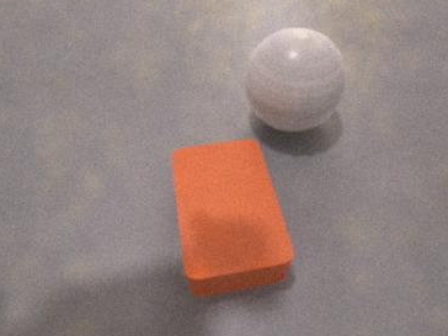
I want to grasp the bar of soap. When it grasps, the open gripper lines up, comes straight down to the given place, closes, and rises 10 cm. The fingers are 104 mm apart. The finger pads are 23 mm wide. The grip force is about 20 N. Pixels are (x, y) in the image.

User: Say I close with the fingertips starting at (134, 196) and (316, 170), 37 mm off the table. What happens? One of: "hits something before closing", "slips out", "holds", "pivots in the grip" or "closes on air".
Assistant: closes on air
